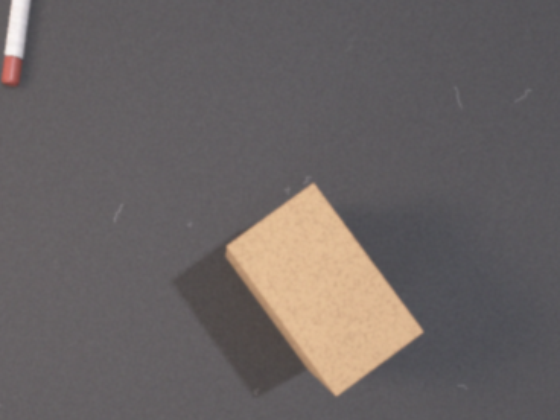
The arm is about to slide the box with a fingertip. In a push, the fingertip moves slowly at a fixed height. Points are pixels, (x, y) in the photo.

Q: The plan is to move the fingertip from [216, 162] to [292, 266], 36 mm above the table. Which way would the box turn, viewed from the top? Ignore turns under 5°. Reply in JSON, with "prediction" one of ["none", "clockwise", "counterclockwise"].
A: {"prediction": "none"}
